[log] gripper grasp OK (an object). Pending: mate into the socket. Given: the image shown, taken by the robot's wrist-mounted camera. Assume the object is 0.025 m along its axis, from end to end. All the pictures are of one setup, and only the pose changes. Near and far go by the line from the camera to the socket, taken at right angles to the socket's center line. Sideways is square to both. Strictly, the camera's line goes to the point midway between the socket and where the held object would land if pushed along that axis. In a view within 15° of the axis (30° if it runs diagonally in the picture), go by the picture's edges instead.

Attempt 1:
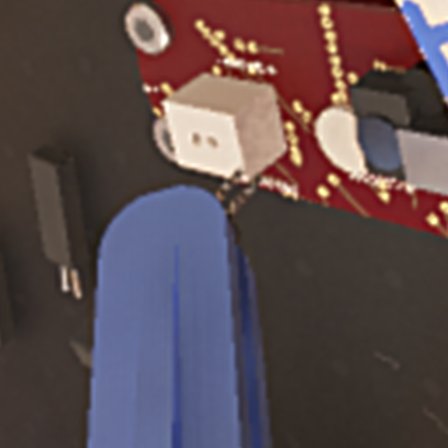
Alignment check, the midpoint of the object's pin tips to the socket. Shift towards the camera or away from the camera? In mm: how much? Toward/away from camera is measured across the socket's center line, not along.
Away, 8 mm
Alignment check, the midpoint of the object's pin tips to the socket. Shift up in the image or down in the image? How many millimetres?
Up, 6 mm
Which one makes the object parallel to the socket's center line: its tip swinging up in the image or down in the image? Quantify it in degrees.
Down, 12°
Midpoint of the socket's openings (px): (204, 140)
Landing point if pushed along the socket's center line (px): (269, 157)
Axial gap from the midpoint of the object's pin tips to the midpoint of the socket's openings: 3 mm

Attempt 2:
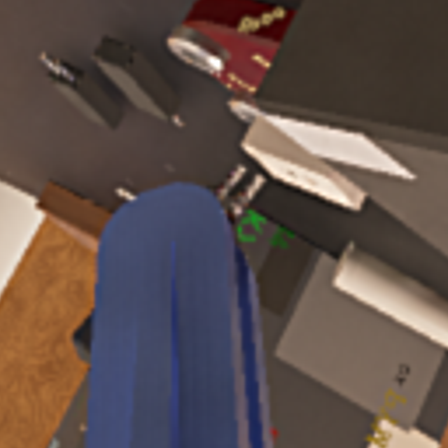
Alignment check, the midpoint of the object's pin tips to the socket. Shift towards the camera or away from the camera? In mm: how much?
Towards, 3 mm
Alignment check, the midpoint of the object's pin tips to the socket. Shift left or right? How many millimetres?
Right, 5 mm
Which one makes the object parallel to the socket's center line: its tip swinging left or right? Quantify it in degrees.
Left, 10°
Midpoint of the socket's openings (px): (299, 176)
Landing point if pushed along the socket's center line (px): (257, 159)
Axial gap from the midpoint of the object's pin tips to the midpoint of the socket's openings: 2 mm

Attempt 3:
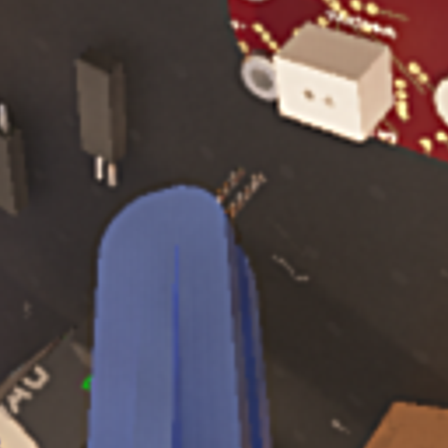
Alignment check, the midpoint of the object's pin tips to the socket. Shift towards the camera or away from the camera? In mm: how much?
0 mm
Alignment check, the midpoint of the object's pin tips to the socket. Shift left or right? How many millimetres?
0 mm
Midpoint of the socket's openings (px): (317, 98)
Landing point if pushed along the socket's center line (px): (318, 98)
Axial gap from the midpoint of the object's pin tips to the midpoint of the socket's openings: 14 mm

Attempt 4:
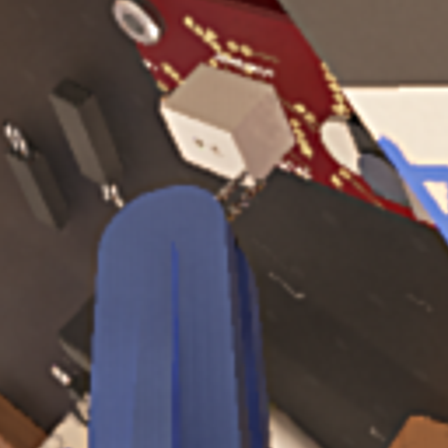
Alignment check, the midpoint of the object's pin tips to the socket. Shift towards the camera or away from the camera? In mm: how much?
Away, 3 mm
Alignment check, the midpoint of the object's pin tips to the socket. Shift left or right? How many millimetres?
Left, 6 mm
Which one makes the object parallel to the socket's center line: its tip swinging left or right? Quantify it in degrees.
Left, 2°
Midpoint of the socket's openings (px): (206, 146)
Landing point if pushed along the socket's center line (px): (255, 175)
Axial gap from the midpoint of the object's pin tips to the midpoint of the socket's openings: 0 mm

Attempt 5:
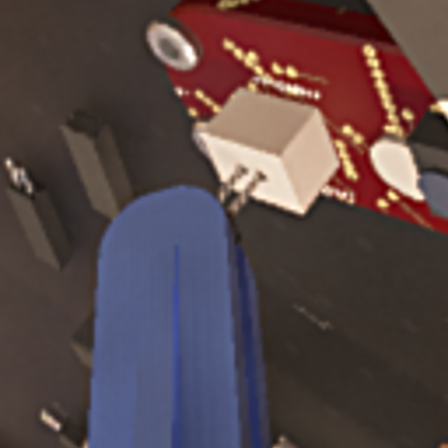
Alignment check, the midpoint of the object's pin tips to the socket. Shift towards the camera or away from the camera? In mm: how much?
0 mm
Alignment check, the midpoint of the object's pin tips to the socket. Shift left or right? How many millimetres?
0 mm
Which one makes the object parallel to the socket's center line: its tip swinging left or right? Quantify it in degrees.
0°
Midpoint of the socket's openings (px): (251, 172)
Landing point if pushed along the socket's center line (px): (251, 172)
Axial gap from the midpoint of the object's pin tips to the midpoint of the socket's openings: 0 mm

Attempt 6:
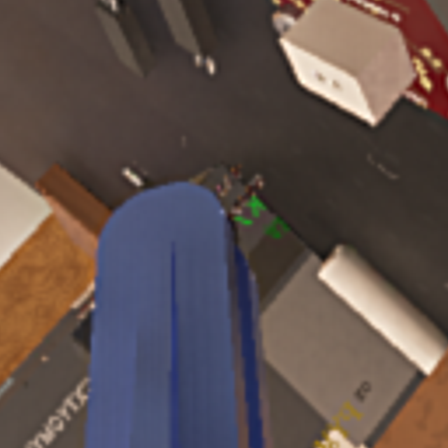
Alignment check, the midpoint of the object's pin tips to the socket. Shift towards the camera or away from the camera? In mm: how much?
Towards, 2 mm
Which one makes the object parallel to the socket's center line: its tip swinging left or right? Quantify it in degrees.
Right, 2°
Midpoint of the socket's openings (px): (327, 81)
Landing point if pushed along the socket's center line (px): (325, 87)
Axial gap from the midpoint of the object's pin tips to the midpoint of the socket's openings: 13 mm

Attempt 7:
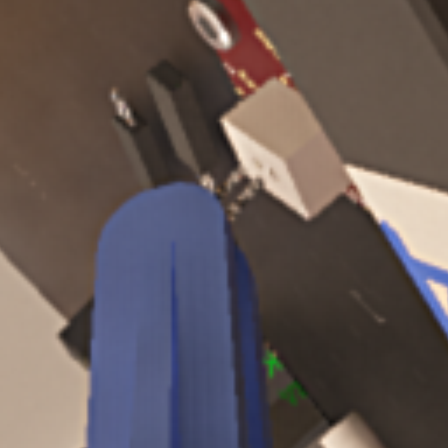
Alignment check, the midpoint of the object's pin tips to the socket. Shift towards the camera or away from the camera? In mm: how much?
Towards, 3 mm
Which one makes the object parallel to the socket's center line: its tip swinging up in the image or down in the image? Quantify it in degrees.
Down, 8°
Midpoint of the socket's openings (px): (264, 168)
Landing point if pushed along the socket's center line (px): (255, 171)
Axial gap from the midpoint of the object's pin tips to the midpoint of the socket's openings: 0 mm

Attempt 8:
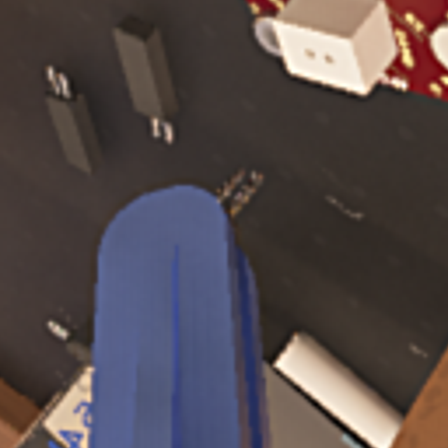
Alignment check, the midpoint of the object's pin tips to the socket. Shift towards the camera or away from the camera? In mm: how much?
Away, 2 mm
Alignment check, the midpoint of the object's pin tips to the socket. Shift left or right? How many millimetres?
Left, 2 mm
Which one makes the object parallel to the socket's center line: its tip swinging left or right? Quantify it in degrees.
0°
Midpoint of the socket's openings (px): (318, 56)
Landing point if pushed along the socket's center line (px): (338, 62)
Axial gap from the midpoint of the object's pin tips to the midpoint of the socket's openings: 18 mm
